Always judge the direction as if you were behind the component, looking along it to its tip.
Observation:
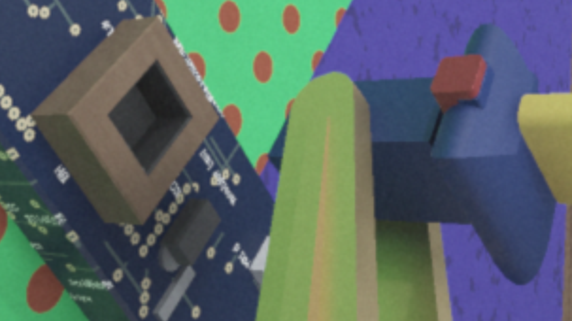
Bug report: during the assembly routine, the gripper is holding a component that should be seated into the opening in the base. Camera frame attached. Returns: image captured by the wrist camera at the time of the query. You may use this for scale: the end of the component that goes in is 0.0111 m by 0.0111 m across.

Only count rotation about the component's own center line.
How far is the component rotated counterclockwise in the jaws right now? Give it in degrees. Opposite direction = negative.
-5
